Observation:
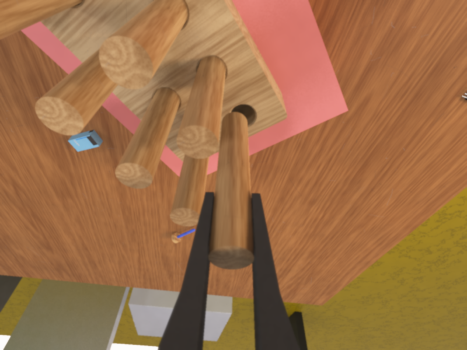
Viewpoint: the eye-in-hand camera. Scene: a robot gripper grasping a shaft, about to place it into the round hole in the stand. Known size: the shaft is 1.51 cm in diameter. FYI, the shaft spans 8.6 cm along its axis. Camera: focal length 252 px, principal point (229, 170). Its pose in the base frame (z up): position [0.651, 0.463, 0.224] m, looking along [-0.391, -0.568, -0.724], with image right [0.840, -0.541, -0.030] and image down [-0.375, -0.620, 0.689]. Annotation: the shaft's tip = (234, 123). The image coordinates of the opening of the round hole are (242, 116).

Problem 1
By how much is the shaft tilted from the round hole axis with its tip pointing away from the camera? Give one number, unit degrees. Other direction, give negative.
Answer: 2
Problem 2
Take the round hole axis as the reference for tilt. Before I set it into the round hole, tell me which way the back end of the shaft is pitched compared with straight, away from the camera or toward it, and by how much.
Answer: Toward the camera by 2°
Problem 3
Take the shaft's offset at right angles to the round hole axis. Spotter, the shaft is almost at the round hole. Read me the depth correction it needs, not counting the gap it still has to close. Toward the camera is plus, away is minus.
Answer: -2 mm
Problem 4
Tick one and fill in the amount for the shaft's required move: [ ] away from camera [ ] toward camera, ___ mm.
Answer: Away from camera, 2 mm
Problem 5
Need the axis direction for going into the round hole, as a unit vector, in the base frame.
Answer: [0.00, 0.00, -1.00]
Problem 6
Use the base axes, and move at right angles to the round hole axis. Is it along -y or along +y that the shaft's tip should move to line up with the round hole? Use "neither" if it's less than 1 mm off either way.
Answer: -y
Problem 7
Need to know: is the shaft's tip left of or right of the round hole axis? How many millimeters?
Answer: 5 mm left
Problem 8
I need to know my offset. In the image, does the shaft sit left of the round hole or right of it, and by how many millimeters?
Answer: Left of it, 5 mm
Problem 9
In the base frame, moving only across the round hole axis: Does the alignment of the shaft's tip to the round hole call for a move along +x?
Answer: yes
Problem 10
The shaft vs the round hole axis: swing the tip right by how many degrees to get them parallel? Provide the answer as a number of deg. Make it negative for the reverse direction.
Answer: 0
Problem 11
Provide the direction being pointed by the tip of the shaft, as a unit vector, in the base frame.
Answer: [-0.02, -0.03, -1.00]
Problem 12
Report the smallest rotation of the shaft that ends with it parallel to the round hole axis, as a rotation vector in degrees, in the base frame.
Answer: [2, -1, 0]
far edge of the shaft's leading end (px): (234, 134)
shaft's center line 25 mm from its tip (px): (233, 149)
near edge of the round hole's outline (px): (243, 105)
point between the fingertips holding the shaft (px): (232, 200)
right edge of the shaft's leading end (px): (247, 123)
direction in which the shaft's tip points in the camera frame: [0.03, -0.66, 0.75]
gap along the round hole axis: 11 mm
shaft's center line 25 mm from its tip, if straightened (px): (233, 150)
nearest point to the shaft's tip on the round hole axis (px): (243, 126)
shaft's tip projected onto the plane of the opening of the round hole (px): (234, 113)
